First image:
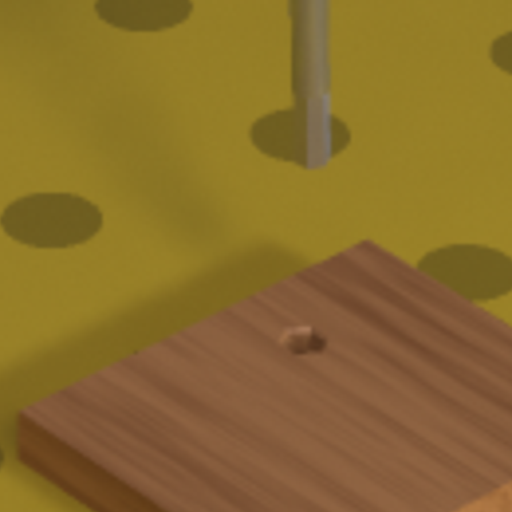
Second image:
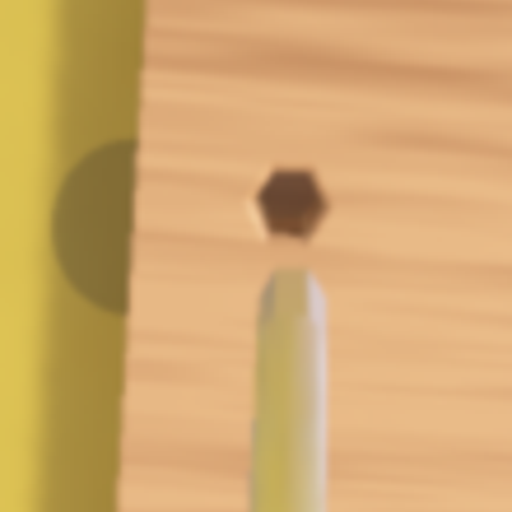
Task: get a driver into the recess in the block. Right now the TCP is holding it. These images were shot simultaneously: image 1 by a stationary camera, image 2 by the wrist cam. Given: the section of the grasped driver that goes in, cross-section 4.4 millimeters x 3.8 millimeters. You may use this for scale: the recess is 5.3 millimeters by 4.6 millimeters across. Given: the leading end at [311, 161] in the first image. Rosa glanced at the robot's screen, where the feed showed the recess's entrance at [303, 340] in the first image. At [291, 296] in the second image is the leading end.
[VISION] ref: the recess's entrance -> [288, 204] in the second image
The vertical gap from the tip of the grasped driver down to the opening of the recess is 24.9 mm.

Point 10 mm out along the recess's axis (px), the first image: [306, 270]
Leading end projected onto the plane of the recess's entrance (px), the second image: [286, 197]
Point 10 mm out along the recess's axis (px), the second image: [290, 242]

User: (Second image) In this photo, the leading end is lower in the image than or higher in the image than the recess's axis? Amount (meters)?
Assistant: Higher, 0.0005 m

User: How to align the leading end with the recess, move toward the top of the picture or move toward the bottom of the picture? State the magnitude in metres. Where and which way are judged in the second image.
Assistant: Down, 0.0005 m
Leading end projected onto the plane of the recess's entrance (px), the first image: [305, 338]
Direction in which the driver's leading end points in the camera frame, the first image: [0.06, 0.76, 0.64]

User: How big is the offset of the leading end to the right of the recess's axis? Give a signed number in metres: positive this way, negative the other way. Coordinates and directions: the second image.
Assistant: -0.0002

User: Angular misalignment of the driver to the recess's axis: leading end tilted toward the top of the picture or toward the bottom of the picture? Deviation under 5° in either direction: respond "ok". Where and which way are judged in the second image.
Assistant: ok

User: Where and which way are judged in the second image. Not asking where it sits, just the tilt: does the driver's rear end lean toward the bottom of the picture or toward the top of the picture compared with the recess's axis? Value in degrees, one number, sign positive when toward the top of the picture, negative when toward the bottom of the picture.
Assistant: -2
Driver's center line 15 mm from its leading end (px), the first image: [310, 51]
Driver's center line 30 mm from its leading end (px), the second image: [288, 466]
